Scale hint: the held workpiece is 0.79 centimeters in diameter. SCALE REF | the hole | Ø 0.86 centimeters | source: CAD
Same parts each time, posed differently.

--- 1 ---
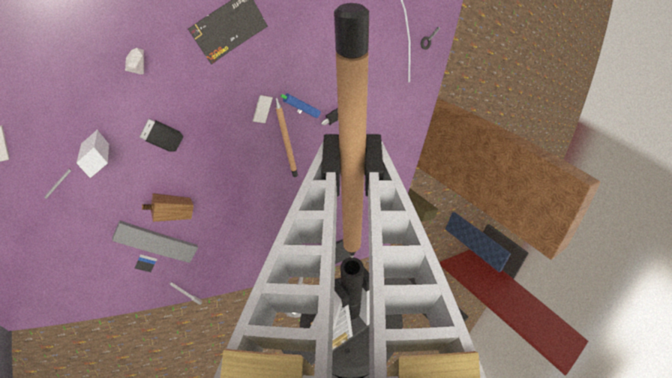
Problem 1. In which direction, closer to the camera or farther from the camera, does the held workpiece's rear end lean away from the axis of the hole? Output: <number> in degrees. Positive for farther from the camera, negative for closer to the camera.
0
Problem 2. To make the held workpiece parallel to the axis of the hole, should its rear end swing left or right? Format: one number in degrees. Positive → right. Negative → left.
0

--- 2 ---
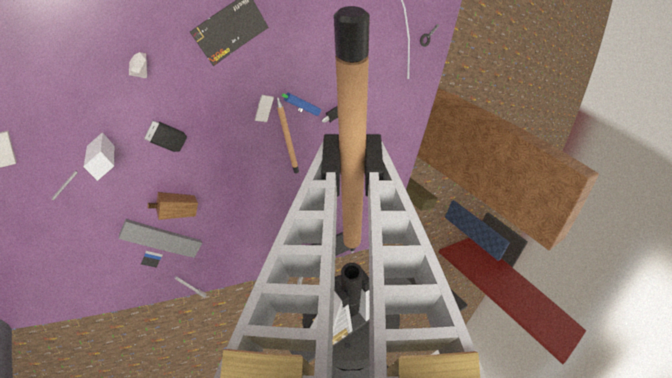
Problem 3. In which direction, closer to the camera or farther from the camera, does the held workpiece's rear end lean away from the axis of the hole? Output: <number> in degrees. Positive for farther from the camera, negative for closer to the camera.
0
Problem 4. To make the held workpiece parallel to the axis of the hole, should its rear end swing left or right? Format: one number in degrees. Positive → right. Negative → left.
0

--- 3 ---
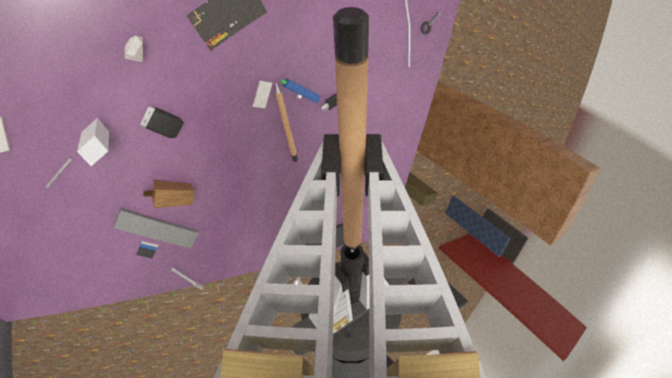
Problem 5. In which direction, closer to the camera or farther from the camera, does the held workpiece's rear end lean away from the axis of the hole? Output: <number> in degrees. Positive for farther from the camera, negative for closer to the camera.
0
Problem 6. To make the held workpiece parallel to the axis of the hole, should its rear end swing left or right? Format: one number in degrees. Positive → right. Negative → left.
0
